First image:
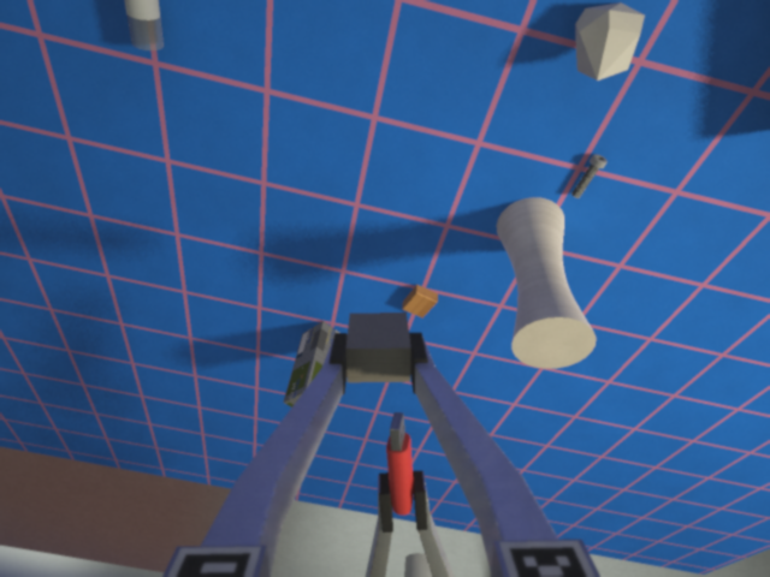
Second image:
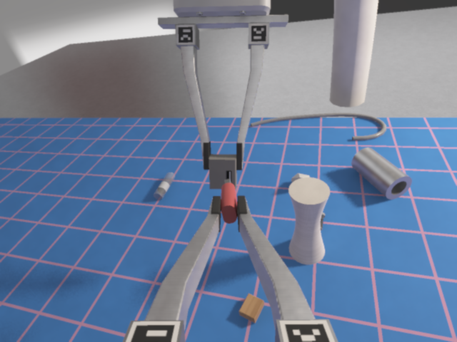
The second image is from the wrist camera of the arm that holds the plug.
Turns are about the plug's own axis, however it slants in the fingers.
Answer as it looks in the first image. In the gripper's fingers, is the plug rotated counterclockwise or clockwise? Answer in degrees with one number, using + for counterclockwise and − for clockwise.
-12

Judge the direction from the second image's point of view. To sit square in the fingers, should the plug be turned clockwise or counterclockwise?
Clockwise
